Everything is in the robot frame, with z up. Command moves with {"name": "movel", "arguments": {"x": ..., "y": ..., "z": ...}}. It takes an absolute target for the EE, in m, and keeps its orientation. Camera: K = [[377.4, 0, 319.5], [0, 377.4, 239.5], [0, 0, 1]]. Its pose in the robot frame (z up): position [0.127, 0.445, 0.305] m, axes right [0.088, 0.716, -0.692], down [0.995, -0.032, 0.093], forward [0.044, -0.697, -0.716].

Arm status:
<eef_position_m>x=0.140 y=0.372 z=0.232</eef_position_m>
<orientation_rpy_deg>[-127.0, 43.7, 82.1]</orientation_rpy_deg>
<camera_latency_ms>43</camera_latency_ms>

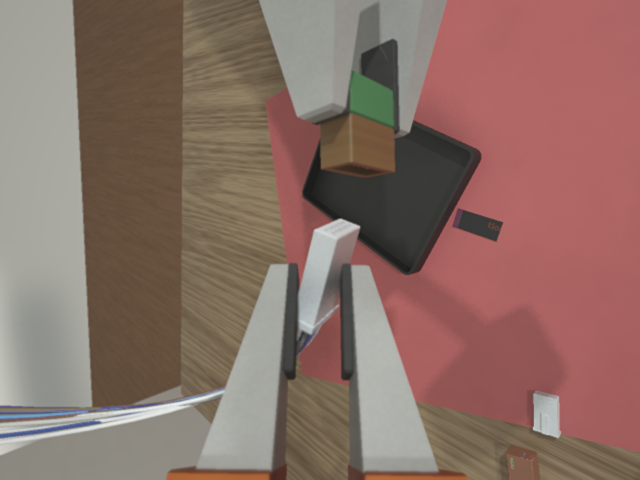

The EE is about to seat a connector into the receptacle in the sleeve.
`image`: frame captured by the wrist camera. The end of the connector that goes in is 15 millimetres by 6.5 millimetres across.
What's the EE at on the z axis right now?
0.232

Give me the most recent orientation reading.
[-127.0, 43.7, 82.1]

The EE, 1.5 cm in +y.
{"name": "movel", "arguments": {"x": 0.140, "y": 0.387, "z": 0.232}}
